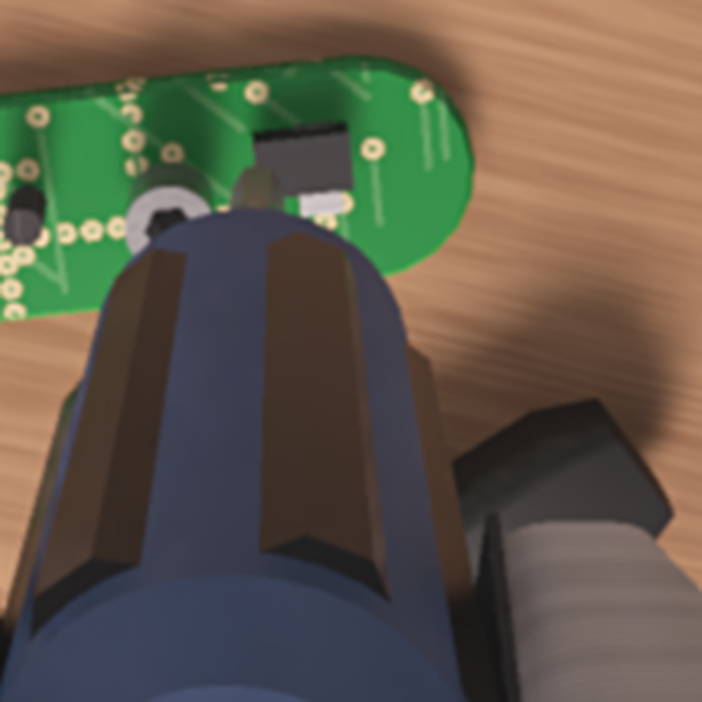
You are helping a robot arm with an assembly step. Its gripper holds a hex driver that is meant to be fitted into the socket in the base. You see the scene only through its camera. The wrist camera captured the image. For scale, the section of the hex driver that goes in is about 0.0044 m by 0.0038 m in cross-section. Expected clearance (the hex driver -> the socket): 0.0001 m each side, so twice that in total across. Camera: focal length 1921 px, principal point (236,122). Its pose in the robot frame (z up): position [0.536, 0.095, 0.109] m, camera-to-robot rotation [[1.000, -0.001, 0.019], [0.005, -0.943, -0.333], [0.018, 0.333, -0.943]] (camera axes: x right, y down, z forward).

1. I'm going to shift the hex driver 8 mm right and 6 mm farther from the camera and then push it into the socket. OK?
Not yet. That move goes the wrong way. Swing the hex driver's tail end 2° right and 5° farther from the camera, pivoting on its tip. Roll it 6° counterclockwise, as seen from its tail end. Move the hex driver 8 mm left and 6 mm farther from the camera. Then slide it straight in.
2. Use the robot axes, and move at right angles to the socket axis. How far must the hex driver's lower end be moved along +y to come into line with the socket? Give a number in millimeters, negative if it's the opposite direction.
-6
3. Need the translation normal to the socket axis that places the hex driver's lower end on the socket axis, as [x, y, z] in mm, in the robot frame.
[-7.5, -6.3, 0.0]
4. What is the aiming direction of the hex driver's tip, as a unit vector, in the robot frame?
[0.04, -0.08, -1.00]
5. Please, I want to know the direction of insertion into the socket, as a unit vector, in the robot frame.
[0.00, 0.00, -1.00]
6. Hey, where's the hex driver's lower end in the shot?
(257,188)
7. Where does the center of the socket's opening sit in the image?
(169,229)
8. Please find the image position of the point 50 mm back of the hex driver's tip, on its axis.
(247,435)
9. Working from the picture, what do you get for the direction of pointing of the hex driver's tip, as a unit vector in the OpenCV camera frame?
[0.02, -0.25, 0.97]
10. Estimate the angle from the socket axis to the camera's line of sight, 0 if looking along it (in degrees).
23°
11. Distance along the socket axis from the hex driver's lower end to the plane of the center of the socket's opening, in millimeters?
6 mm
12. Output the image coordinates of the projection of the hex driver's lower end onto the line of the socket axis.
(168,258)
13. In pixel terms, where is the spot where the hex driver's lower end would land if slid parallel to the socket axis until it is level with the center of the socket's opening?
(255,162)
